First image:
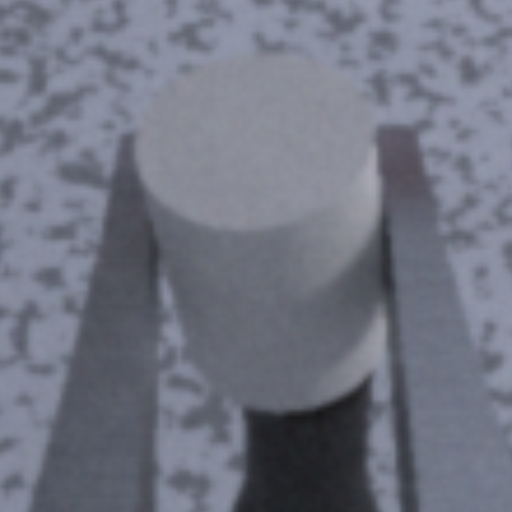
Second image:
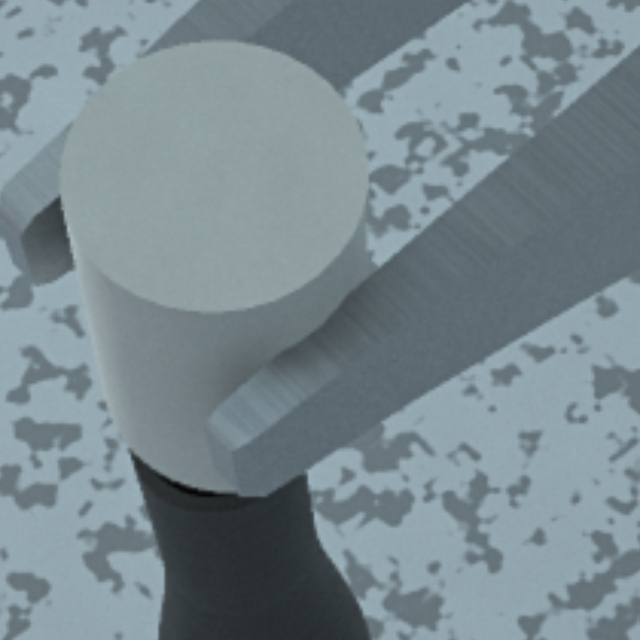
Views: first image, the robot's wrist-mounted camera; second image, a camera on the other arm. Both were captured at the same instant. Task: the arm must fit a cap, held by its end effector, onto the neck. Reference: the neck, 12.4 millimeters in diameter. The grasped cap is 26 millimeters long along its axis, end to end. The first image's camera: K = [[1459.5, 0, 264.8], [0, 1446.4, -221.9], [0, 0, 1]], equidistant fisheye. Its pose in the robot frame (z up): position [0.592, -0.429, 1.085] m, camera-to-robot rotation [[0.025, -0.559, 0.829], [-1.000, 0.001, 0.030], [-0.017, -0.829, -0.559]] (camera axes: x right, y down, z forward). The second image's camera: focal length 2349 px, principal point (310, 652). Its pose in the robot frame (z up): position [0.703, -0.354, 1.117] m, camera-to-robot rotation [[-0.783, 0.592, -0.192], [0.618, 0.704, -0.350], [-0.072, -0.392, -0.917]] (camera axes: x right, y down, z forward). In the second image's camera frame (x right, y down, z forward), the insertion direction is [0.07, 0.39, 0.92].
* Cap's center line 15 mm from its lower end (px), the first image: (269, 225)
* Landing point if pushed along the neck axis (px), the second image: (246, 437)
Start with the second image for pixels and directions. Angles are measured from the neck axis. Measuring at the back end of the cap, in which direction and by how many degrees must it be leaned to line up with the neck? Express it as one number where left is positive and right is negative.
+2.6°
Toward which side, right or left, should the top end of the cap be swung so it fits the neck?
left
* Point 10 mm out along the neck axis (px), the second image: (197, 364)
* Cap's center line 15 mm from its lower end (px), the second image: (223, 266)
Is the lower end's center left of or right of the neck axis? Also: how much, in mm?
2 mm right
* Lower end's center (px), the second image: (233, 373)
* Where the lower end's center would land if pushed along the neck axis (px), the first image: (287, 382)
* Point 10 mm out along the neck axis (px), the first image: (307, 307)
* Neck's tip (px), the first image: (307, 367)
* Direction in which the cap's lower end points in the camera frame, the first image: [0.11, 0.82, 0.56]
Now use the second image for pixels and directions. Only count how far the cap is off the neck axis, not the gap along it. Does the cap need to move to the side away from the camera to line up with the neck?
Yes
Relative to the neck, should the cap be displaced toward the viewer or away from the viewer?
Away from the viewer
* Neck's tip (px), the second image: (213, 434)
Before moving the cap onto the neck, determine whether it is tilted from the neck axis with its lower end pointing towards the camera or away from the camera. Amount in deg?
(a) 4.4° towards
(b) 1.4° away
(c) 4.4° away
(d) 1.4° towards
c
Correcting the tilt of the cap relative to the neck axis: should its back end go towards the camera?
No
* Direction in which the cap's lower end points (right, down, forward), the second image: [0.01, 0.33, 0.94]
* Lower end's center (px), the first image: (287, 327)
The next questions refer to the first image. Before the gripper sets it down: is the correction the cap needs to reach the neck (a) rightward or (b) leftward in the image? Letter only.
a
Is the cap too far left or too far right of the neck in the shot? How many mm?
Left, 2 mm
